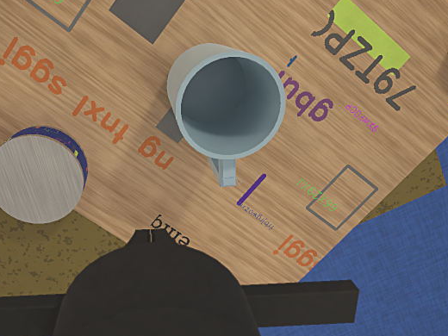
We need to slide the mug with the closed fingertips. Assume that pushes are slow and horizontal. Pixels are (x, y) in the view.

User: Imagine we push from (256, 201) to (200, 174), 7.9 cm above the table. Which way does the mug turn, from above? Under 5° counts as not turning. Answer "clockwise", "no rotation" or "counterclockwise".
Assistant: clockwise
